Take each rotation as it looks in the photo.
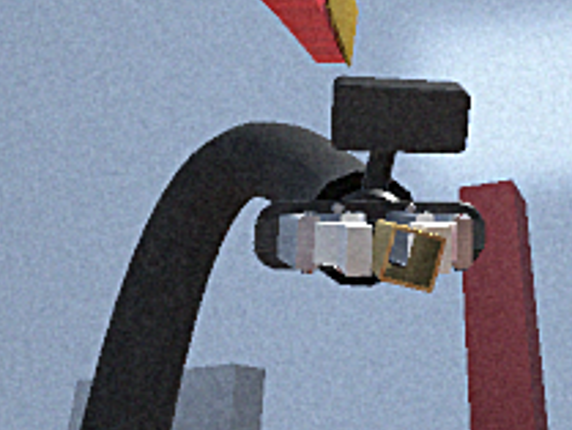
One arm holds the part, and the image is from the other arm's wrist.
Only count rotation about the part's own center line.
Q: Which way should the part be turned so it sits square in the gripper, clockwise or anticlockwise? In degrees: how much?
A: 14° anticlockwise
